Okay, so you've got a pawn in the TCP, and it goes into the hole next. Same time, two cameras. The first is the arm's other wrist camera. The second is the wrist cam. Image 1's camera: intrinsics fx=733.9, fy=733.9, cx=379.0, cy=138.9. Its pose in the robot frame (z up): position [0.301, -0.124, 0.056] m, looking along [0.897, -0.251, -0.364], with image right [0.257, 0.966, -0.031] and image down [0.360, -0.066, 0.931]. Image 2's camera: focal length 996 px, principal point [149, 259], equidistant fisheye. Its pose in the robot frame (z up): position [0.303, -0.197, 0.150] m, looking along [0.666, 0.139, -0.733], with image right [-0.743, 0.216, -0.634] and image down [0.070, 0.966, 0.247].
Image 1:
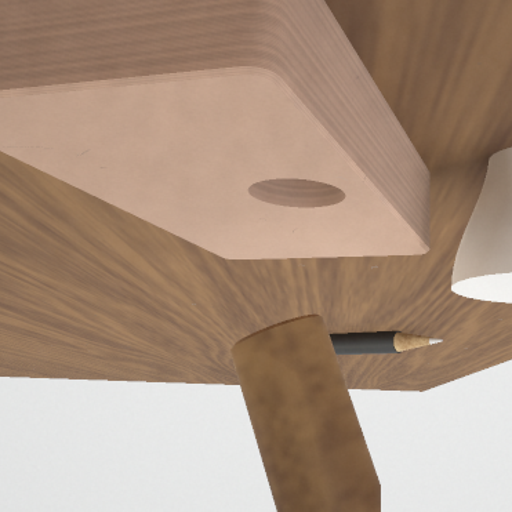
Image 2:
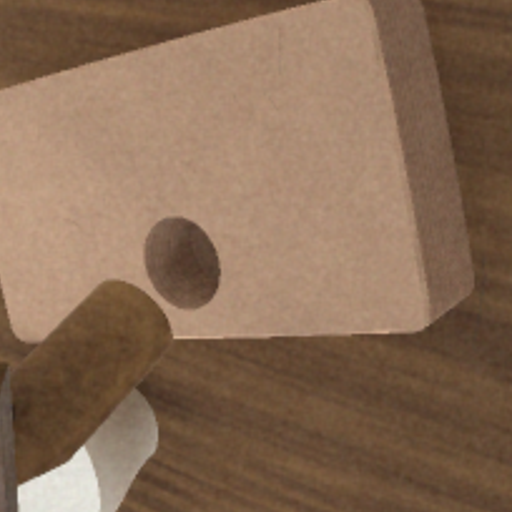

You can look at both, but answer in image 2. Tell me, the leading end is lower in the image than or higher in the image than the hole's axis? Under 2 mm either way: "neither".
lower

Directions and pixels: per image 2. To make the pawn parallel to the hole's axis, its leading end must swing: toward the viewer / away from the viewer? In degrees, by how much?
11 degrees away

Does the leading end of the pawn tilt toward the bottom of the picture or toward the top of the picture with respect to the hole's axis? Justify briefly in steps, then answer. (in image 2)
Leading end at [135, 315]
20 mm back along its center line: [52, 403]
If it were straight, that would be at [41, 357]
The difference has a component of 47.8 px toward the bottom of the picture
At about 7.2 px/mm, that's 47.8 / 7.2 = 6.6 mm
Its tail end leans asin(6.6 / 20) = 19° that way, so its leading end points toward the top of the picture
Answer: up

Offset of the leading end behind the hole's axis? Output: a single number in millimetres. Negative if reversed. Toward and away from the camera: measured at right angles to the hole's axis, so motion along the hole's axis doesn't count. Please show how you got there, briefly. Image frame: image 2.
Image 2: leading end at [135, 315], hole at [180, 263]
Image 1: leading end at [276, 331], hole at [297, 193]
Let g be the gap along the axis, d the offset away from image 2's camera, and s the offset downward in image 2
s ≈ 4.8 mm
In image 2 it looks 9.3 mm out along the axis: 0.66 g + 0.75 d - 0.02 s = 9.3
In image 1 it looks 20.6 mm out along the axis: 0.96 g + 0.23 d - 0.17 s = 20.6
Solving: g = 24.5 mm, d = -9.0 mm
Answer: -9.0
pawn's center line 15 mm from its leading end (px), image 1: [308, 433]
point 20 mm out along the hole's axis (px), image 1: [288, 310]
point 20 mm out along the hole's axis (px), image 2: [104, 294]
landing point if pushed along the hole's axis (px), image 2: [229, 273]
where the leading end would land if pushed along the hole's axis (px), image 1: [288, 175]
